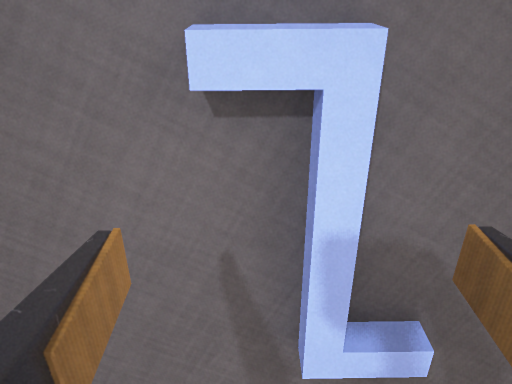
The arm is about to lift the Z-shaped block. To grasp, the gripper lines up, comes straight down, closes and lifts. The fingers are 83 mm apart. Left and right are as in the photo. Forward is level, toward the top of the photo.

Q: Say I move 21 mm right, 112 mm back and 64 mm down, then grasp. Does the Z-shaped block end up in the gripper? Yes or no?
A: No

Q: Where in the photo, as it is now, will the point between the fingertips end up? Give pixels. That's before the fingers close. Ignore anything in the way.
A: (312, 353)

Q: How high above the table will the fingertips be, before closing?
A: 5 mm

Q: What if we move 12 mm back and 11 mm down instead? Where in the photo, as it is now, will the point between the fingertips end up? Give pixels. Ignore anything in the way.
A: (287, 264)

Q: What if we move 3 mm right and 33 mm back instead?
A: (298, 346)

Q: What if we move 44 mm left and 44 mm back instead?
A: (139, 374)

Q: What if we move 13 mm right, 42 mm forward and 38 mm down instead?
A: (333, 53)

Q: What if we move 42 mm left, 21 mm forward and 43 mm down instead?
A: (152, 120)

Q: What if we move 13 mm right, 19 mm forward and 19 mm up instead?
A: (379, 232)

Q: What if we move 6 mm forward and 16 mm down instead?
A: (288, 201)
